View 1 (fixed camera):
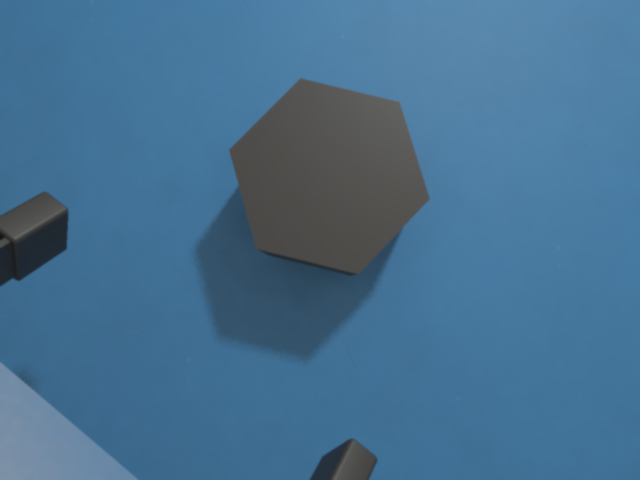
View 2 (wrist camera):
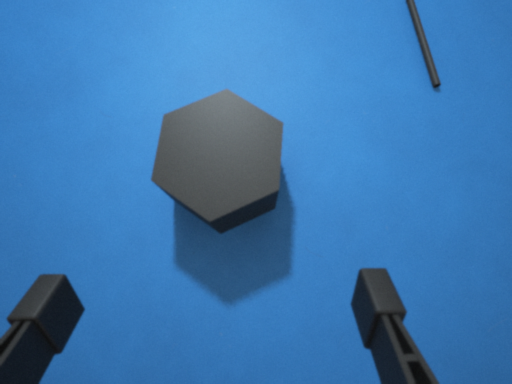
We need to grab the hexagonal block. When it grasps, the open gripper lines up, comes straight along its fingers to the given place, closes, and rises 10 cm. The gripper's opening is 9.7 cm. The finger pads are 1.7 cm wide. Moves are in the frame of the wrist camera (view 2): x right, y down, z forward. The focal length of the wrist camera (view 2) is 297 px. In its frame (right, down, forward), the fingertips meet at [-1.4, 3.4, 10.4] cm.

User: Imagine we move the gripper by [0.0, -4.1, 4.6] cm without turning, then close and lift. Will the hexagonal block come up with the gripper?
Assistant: Yes

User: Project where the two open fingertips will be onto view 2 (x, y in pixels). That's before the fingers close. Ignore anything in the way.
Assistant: [132, 180] and [324, 176]
